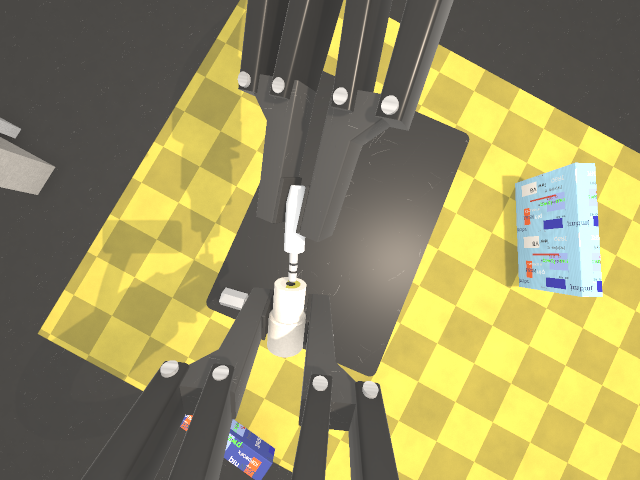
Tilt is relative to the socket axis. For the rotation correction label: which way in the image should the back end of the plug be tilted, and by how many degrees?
Right, 1.6°
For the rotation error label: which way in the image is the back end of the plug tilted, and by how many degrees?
Left, 1.6°
